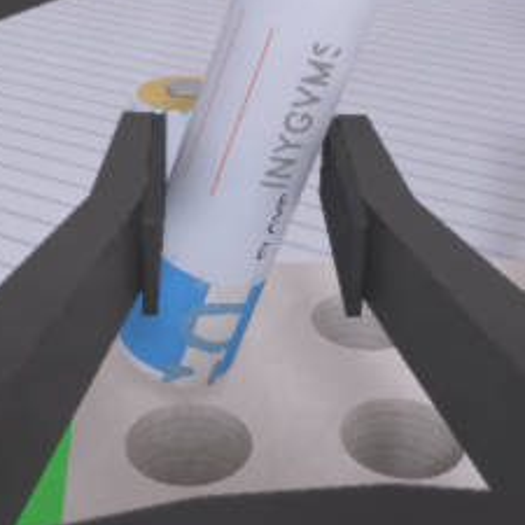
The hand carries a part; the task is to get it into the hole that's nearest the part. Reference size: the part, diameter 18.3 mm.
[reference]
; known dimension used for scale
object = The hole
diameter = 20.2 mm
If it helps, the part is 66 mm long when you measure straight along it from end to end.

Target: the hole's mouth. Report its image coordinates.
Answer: [188, 442]
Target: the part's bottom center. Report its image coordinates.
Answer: [172, 350]
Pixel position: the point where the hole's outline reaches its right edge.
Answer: [252, 441]
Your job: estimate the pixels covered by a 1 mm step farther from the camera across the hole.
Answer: 4.1
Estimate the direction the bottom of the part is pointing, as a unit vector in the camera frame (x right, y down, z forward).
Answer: [-0.33, 0.87, 0.36]
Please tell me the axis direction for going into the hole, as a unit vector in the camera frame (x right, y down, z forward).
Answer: [-0.03, 0.92, 0.40]
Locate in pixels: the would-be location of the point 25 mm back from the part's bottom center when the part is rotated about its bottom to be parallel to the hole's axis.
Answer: [172, 201]
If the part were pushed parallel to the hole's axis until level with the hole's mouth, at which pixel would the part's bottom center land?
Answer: [172, 443]
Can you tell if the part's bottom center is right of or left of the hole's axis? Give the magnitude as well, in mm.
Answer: 3 mm left
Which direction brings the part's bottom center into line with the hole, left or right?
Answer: right
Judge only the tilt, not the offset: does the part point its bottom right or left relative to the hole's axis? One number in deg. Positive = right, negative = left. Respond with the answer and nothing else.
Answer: -18
